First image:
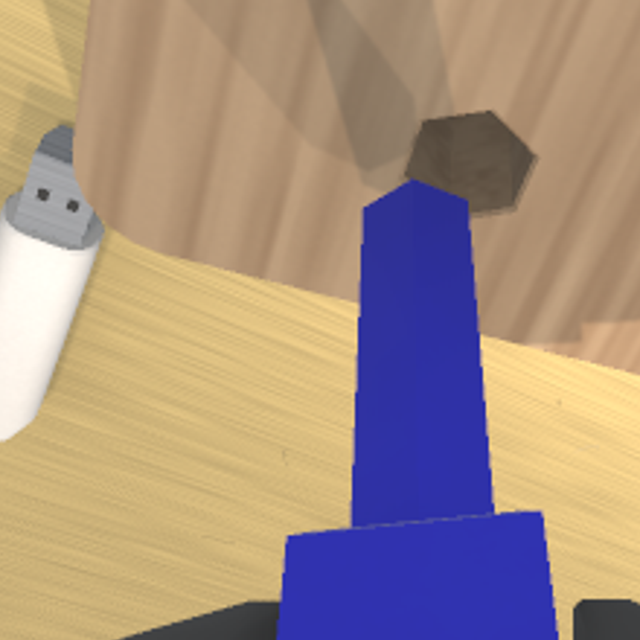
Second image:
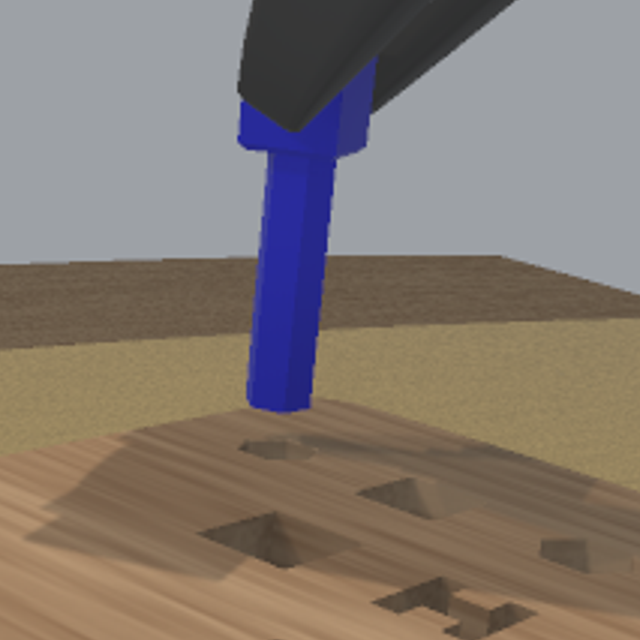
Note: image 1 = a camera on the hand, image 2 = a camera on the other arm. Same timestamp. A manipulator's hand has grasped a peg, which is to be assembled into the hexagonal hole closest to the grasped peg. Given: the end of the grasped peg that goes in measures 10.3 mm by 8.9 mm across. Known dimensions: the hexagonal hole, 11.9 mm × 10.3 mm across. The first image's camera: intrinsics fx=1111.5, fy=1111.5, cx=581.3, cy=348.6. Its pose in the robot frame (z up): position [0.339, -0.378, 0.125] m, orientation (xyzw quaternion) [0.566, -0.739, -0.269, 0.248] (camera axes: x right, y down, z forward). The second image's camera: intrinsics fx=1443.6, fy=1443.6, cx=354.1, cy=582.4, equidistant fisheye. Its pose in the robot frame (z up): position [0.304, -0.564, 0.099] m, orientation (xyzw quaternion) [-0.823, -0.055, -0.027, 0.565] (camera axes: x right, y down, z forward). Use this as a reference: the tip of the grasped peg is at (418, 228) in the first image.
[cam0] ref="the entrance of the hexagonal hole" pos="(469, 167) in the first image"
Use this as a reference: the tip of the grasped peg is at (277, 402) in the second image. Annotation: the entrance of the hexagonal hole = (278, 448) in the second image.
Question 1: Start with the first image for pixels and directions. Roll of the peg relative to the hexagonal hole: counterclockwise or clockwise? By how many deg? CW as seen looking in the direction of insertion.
Counterclockwise, 22°

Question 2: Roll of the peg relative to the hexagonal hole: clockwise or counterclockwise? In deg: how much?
Counterclockwise, 22°

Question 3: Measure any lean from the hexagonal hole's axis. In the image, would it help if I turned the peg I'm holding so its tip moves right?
Yes

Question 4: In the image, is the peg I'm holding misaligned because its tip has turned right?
No

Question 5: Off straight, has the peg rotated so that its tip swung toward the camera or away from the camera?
Away from the camera

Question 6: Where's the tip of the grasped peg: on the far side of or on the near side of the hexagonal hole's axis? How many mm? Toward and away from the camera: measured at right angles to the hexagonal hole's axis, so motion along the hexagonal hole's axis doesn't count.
Far side, 2.8 mm
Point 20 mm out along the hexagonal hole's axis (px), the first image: (465, 314)
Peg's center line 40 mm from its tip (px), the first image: (428, 614)
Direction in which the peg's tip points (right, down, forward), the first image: [-0.12, -0.66, 0.74]
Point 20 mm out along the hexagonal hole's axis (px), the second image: (291, 315)
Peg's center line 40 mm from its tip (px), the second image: (304, 136)
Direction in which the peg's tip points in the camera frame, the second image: [-0.11, 0.90, 0.42]
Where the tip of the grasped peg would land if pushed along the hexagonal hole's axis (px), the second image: (274, 439)
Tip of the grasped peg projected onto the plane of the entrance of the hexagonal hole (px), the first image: (421, 190)
